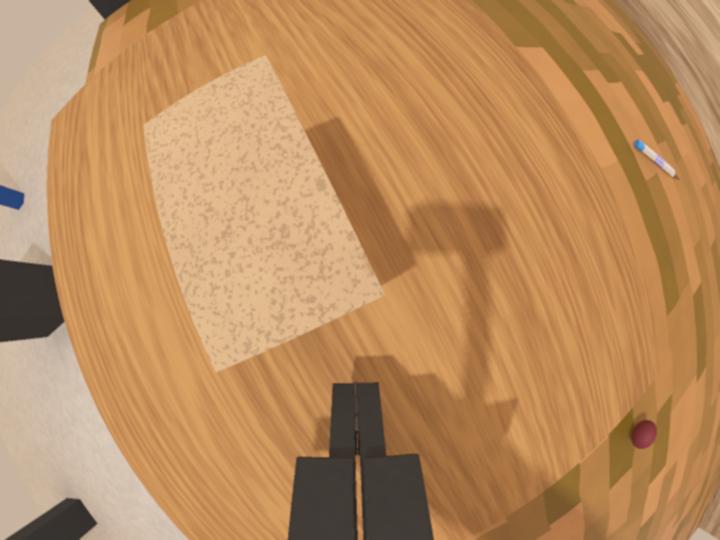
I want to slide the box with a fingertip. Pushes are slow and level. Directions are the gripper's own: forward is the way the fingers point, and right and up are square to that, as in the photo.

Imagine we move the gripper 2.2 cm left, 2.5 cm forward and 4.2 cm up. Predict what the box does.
It slides along with almost no turn.

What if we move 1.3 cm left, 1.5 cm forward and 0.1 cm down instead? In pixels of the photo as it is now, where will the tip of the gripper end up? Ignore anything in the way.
(329, 376)

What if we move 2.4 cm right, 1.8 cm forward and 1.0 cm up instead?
(403, 355)

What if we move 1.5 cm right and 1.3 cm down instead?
(386, 411)
